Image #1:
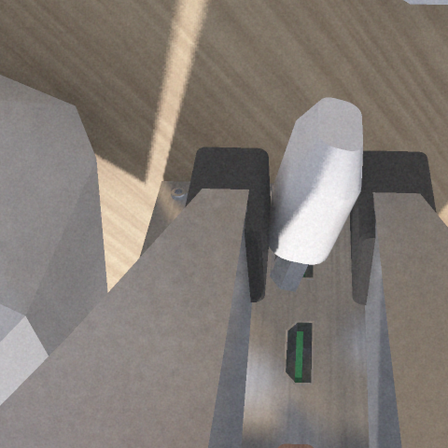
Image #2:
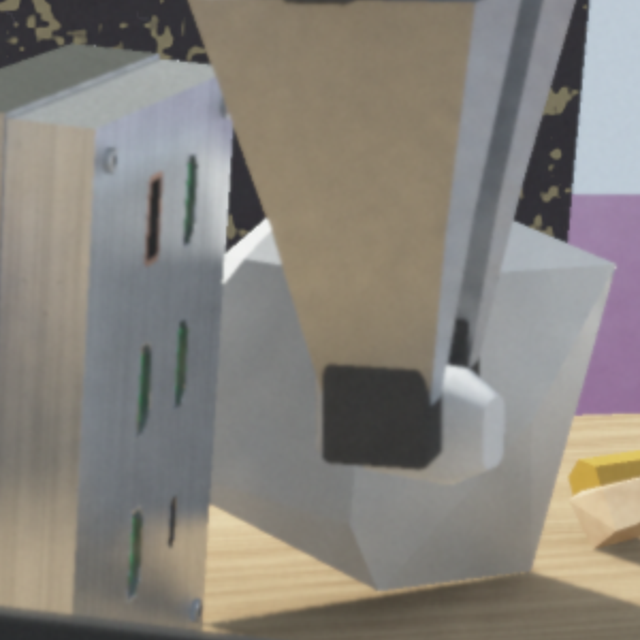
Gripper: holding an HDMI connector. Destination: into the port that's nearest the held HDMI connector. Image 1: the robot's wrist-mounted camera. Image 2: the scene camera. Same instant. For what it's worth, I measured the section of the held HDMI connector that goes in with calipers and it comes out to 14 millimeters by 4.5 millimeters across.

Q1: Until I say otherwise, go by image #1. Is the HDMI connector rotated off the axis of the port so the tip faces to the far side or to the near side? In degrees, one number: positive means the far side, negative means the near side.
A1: 4

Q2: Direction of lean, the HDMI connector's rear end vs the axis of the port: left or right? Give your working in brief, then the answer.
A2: Tip at (284, 257)
30 mm back along its center line: (340, 123)
If it were straight, that would be at (281, 107)
The difference has a component of 58.4 px right
At about 7.25 px/mm, that's 58.4 / 7.25 = 8.1 mm
Its rear end leans asin(8.1 / 30) = 16° that way, so its tip points left
Final answer: right
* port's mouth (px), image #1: (299, 351)
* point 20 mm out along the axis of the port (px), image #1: (299, 286)
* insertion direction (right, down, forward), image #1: [-0.01, 0.73, 0.69]
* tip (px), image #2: (322, 404)
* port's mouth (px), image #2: (144, 388)
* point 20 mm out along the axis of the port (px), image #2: (265, 406)
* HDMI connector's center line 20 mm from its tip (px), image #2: (435, 423)
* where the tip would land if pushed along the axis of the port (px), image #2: (150, 379)
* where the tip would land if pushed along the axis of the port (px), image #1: (285, 354)
